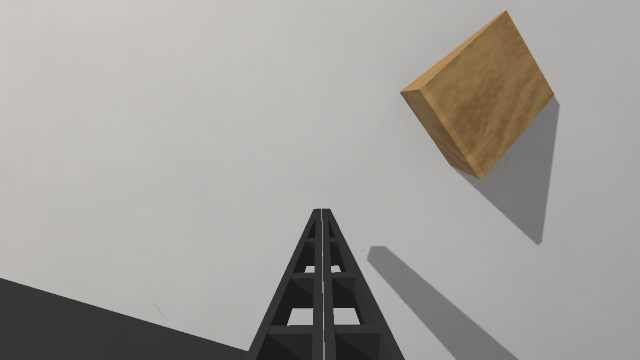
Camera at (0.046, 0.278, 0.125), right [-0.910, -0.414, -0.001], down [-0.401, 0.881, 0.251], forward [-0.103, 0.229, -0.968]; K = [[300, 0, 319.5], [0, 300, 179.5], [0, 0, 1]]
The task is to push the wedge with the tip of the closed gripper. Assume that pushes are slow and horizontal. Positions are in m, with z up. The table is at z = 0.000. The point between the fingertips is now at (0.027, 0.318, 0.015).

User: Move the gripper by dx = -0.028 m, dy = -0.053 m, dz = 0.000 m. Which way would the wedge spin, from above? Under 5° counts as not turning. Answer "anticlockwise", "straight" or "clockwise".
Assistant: straight
